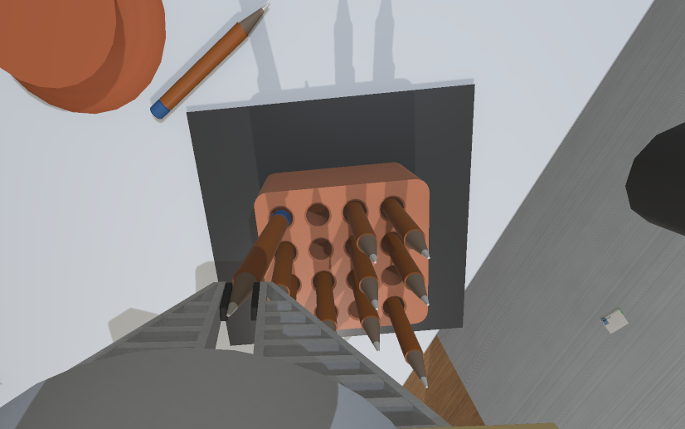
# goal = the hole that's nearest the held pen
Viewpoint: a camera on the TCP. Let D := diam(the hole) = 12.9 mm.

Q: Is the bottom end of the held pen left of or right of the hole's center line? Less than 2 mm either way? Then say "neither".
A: neither
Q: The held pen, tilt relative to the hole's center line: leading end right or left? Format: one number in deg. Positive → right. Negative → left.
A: 5
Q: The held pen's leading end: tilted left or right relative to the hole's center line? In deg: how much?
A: right, 5°
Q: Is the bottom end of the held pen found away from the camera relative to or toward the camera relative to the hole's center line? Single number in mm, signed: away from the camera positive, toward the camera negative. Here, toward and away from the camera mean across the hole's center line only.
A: -4.3
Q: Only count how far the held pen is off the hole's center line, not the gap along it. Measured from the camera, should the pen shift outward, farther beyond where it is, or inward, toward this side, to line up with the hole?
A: Outward
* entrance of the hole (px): (281, 218)
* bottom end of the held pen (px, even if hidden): (281, 217)
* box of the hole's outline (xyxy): [269, 207, 292, 230]
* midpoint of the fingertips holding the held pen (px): (243, 288)
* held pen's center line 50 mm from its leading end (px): (261, 254)
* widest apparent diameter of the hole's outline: 24 px
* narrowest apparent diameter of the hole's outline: 22 px
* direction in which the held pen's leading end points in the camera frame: [0.10, -0.34, 0.94]
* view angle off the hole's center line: 17°
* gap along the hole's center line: 11.9 mm
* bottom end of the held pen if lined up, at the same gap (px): (279, 225)
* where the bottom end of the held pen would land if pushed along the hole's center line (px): (283, 211)
